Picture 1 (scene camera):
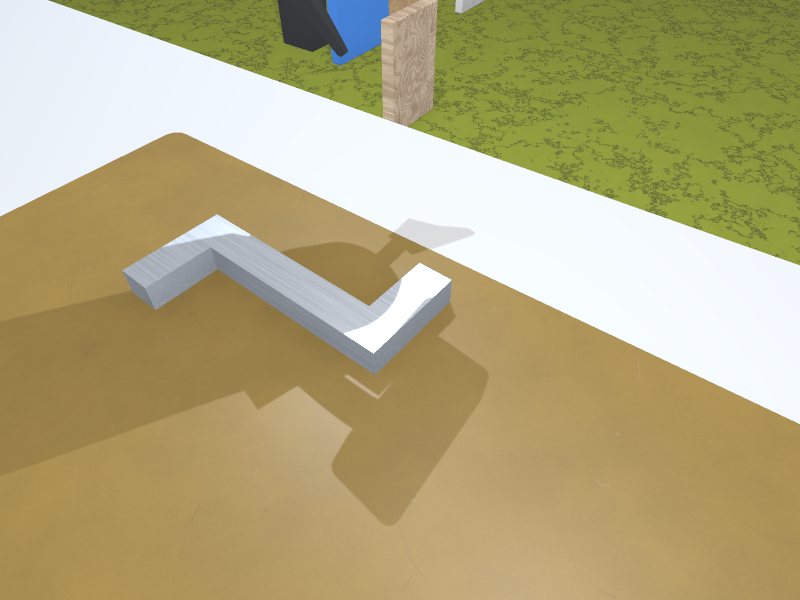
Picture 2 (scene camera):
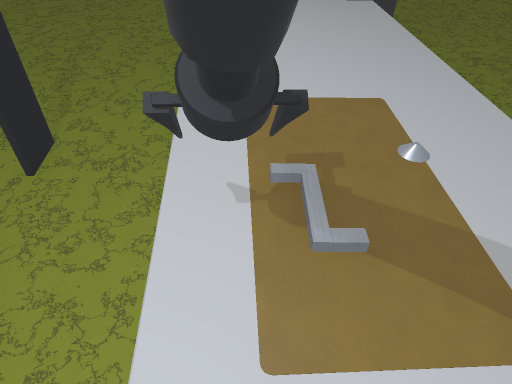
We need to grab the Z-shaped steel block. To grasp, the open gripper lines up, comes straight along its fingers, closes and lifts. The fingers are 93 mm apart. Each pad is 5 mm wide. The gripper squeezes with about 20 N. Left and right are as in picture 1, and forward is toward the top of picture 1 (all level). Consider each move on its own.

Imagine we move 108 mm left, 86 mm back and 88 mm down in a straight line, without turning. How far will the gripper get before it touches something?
All the way

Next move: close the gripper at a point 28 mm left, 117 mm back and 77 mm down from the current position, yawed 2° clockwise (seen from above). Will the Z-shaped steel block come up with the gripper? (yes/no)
no

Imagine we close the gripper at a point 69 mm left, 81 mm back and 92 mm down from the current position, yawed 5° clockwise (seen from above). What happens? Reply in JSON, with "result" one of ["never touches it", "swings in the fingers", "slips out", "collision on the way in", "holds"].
{"result": "never touches it"}
